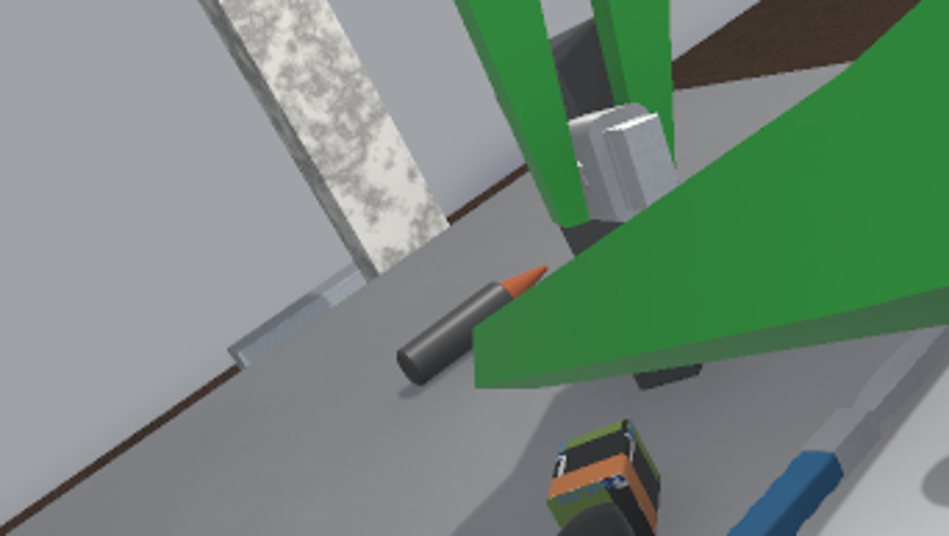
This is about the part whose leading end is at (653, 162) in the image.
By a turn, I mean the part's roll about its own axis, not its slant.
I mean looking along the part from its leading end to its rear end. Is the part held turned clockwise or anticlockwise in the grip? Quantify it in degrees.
anticlockwise, 5 degrees
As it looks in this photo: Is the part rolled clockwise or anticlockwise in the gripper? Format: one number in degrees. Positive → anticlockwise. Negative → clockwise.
5
